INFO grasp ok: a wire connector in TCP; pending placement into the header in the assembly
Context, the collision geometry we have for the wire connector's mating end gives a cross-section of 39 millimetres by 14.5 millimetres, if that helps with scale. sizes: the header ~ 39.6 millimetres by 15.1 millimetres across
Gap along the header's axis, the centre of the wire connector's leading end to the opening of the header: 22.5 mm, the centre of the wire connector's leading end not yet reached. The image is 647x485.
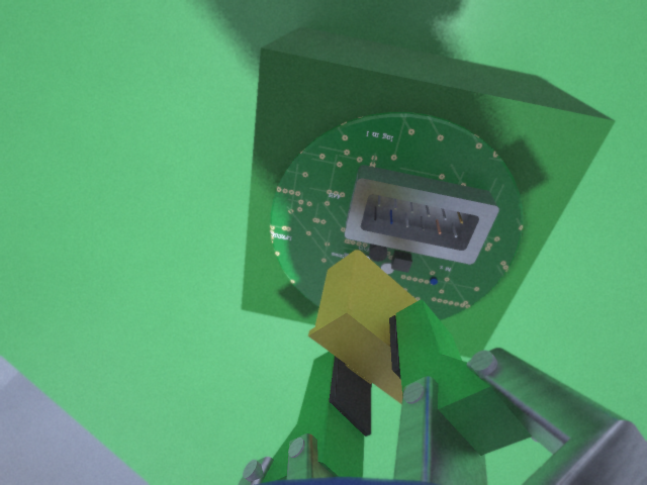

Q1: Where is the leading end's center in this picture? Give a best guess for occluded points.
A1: x=382, y=294
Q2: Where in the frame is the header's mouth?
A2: x=418, y=223
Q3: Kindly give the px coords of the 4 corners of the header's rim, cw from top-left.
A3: x=369, y=193, x=480, y=216, x=465, y=251, x=359, y=229
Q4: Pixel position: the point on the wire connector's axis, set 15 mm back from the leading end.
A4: x=380, y=328
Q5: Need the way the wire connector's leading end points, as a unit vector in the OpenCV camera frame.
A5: [0.15, -0.60, 0.79]
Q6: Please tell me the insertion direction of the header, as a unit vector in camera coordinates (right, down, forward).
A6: [0.12, -0.54, 0.84]
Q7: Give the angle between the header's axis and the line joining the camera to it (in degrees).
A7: 30
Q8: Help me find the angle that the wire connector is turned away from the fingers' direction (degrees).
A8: 11
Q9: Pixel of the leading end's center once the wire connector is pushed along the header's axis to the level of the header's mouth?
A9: x=382, y=256
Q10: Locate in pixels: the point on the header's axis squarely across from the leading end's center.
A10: x=424, y=259
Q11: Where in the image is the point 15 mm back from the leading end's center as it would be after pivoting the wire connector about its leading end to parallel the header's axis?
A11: x=382, y=326
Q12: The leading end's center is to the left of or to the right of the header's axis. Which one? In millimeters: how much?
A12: 14.0 mm left
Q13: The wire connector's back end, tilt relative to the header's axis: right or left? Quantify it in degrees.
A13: 3 degrees left
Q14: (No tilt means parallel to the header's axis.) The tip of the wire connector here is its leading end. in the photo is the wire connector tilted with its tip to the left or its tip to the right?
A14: right
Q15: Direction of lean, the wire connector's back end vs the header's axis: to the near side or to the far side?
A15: far side
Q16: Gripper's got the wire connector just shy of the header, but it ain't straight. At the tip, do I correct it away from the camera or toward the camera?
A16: Away
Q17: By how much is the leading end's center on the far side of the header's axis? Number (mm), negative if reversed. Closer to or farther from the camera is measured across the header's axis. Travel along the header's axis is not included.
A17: +13.1
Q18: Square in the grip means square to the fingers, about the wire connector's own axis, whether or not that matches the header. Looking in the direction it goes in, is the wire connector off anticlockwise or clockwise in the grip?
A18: anticlockwise
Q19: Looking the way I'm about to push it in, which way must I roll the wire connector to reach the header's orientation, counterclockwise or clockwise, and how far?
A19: Counterclockwise, 34°.
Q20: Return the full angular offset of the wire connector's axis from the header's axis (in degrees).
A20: 5
